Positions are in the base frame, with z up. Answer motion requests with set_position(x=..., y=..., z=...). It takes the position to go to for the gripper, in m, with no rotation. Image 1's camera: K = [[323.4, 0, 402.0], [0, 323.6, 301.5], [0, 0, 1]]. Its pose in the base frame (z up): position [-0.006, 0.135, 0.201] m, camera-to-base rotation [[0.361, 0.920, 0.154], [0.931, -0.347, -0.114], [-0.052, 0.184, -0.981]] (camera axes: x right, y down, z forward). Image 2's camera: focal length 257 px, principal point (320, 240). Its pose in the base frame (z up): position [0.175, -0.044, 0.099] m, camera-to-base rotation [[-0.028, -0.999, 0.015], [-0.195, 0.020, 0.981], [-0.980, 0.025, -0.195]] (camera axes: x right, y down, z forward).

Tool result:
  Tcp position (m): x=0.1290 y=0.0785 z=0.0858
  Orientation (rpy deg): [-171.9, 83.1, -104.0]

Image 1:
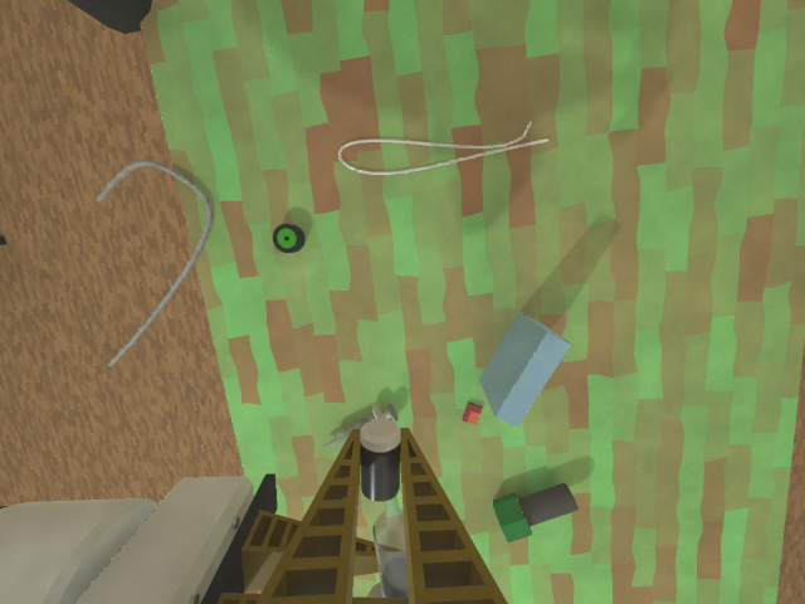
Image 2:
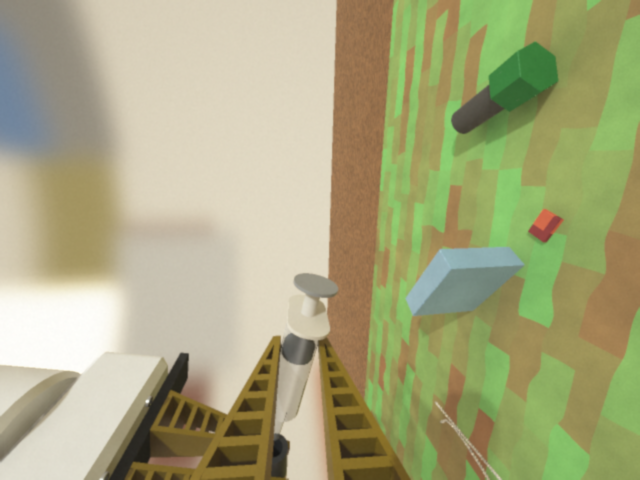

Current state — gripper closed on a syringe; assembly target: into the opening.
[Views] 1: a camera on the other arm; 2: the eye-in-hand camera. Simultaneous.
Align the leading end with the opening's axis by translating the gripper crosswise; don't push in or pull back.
set_position(x=0.1277, y=0.0753, z=0.0861)
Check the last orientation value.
[-171.9, 83.1, -104.0]
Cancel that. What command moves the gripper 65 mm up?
set_position(x=0.1290, y=0.0785, z=0.1508)
